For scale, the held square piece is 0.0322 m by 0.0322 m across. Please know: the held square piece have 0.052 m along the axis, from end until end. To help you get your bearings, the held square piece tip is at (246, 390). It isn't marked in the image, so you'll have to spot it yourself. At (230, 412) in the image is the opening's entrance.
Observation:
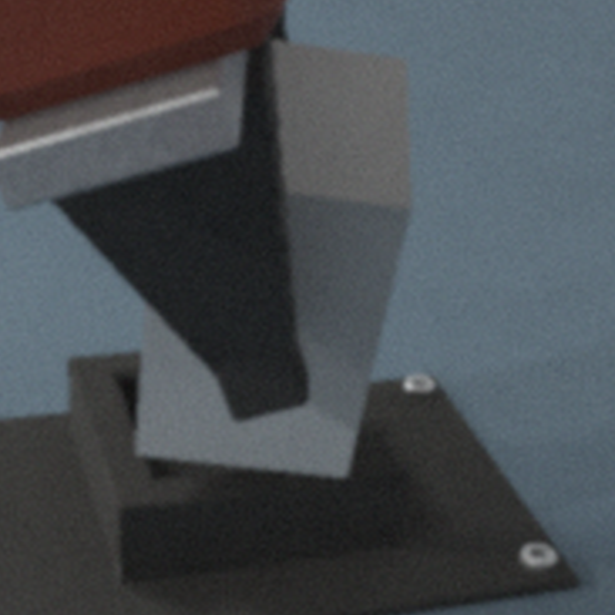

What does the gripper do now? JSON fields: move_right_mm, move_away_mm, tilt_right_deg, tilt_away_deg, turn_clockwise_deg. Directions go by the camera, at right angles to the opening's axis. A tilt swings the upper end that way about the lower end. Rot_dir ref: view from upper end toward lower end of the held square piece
{"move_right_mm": -2.5, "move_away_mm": 10.9, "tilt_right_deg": -4, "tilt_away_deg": 15, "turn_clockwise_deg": -17}

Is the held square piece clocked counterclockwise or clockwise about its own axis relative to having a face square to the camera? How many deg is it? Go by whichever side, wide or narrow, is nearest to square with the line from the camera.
3° counterclockwise
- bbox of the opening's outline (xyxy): [116, 356, 352, 476]
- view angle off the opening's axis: 58°
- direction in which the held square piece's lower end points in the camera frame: [-0.16, 0.60, 0.78]
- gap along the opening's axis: 10.9 mm
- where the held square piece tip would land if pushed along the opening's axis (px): (244, 448)
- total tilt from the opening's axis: 16°
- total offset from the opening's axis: 11.2 mm
